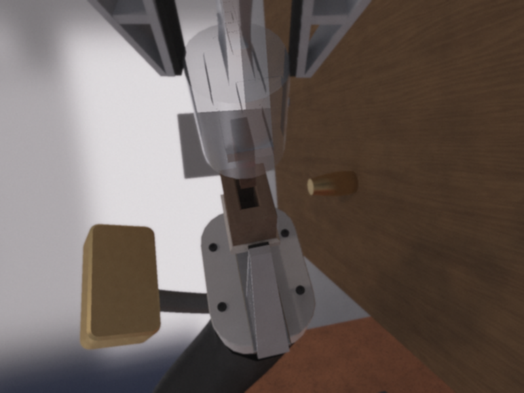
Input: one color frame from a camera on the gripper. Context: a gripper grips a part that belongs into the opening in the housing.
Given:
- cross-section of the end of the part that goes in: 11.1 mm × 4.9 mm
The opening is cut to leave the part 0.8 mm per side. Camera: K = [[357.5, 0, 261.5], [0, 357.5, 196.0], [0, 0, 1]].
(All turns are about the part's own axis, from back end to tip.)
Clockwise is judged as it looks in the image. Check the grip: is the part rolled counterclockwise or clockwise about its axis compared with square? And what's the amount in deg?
counterclockwise, 12.9°
